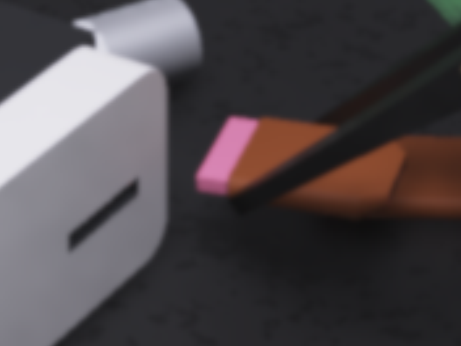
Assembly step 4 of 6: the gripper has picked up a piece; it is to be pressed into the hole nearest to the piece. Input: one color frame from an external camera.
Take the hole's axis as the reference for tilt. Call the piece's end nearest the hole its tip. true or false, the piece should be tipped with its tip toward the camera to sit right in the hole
false
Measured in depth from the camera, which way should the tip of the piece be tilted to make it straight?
Away from the camera
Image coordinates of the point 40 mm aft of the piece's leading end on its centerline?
(363, 174)
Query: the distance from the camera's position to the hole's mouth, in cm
55.2 cm
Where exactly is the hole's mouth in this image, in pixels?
(103, 214)
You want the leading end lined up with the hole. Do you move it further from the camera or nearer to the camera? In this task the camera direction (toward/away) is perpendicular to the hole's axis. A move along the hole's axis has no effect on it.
Nearer
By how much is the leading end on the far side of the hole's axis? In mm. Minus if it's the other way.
37.4
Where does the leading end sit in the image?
(214, 153)
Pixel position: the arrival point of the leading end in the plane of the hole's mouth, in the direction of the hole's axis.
(198, 148)
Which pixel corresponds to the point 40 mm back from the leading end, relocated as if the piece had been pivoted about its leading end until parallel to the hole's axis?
(348, 198)
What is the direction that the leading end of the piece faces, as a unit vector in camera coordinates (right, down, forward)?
[-0.93, -0.16, 0.32]
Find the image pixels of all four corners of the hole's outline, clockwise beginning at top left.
(68, 235), (137, 177), (137, 194), (69, 252)
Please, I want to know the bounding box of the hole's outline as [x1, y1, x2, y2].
[68, 177, 137, 252]
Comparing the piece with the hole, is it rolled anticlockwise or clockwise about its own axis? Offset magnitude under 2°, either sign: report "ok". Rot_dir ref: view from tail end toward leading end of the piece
ok
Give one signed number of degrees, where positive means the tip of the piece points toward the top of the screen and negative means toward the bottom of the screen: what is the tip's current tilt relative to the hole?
-10
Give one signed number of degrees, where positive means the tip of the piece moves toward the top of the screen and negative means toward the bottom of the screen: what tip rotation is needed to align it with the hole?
10
